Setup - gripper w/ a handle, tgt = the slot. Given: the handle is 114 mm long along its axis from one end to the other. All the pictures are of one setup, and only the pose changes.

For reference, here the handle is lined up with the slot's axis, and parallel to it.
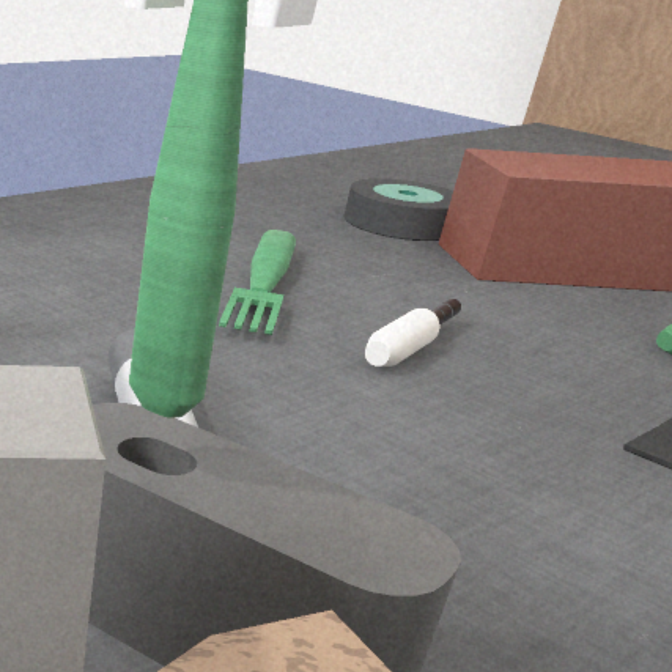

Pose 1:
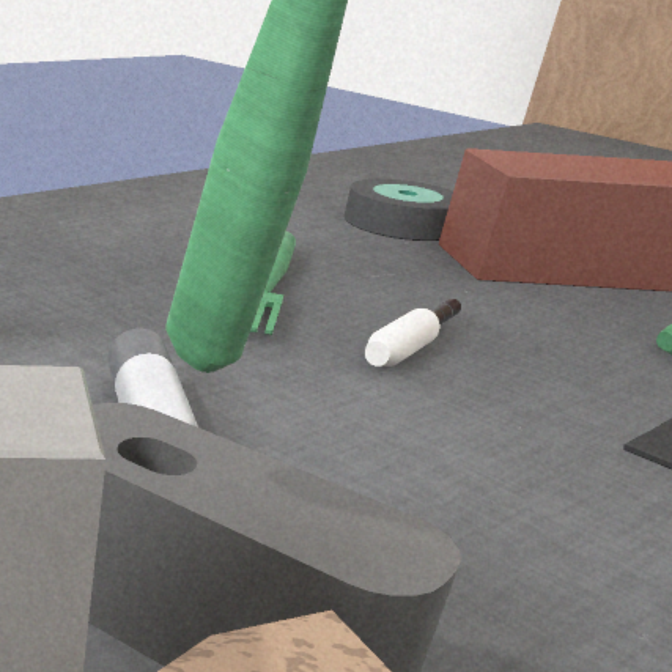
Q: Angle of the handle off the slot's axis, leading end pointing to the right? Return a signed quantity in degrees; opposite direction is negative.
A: -7
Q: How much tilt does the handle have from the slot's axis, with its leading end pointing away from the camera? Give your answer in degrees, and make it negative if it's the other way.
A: 13
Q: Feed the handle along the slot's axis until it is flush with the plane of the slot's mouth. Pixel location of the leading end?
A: [180, 465]

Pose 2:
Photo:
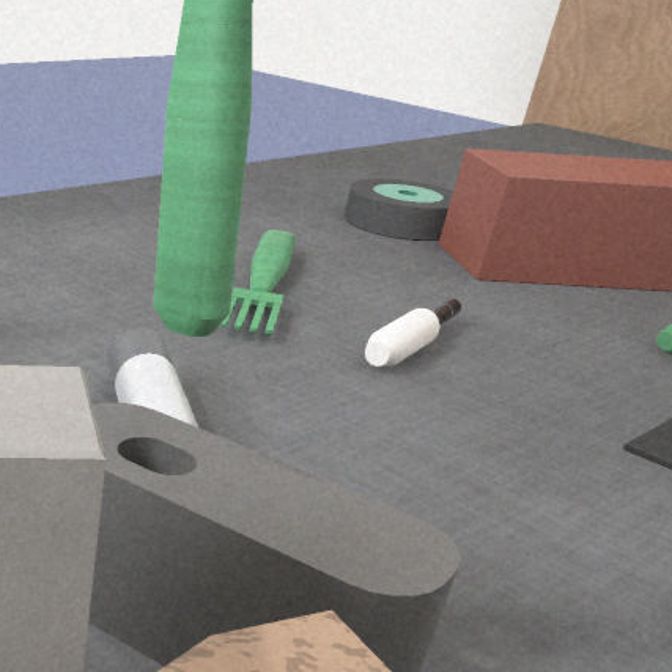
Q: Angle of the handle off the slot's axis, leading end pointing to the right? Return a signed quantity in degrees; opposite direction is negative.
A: 3
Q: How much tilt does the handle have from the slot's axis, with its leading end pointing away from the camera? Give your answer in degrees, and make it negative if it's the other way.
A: -5
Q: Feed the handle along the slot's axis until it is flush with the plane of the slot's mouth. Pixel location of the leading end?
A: [171, 446]

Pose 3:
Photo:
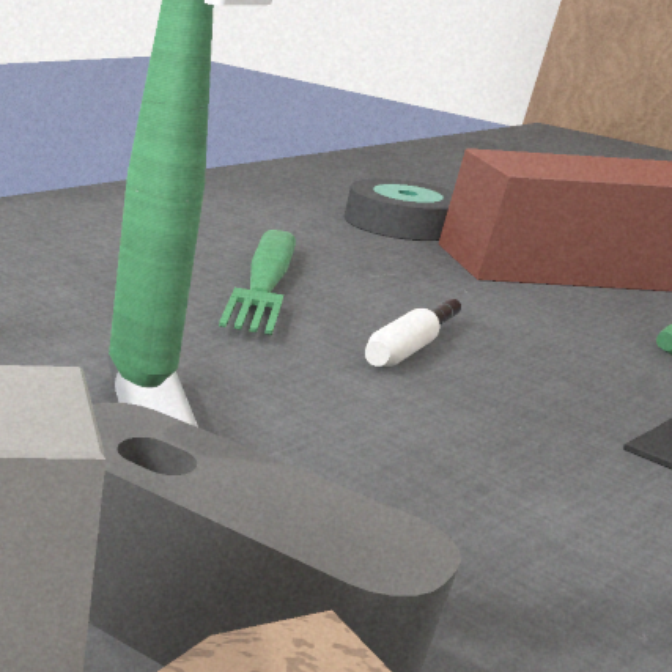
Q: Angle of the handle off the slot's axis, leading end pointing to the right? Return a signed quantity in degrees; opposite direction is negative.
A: 0
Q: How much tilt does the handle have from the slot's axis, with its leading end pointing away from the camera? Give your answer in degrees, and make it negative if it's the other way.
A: 0
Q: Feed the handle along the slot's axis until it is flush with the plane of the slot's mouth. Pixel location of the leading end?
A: [134, 432]

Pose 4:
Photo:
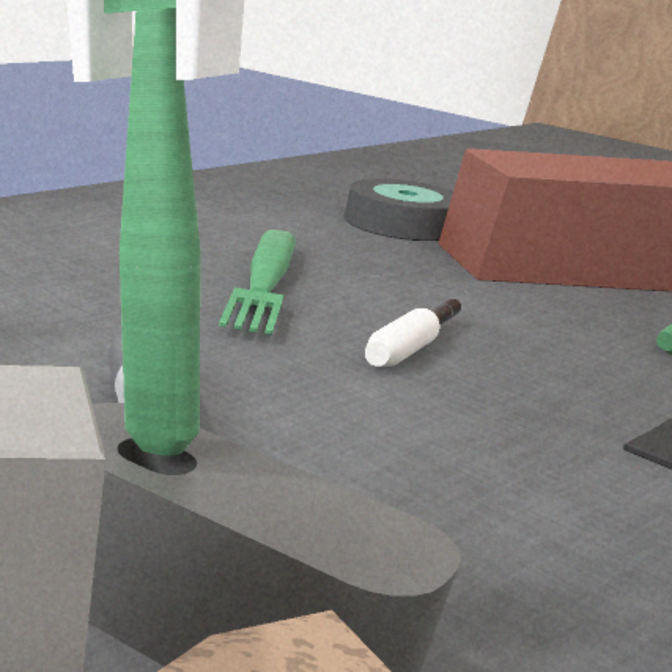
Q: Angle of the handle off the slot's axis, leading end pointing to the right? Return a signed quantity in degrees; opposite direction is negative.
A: 8
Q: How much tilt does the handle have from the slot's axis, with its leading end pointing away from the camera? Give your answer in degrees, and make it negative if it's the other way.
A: -5
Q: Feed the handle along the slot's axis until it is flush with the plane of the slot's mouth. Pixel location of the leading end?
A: [161, 452]

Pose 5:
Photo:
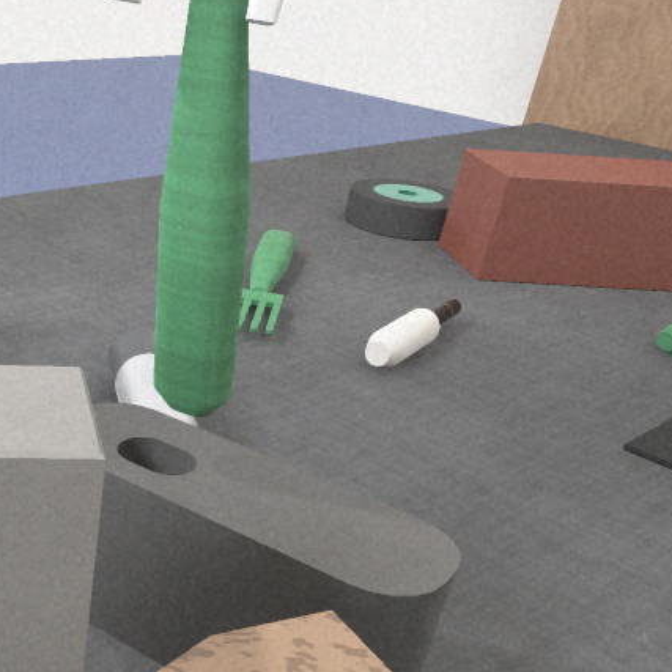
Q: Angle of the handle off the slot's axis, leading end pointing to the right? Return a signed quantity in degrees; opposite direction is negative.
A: 4
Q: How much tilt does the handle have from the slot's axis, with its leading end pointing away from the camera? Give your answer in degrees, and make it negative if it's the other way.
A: 8
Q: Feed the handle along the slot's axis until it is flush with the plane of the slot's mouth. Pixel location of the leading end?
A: [182, 462]
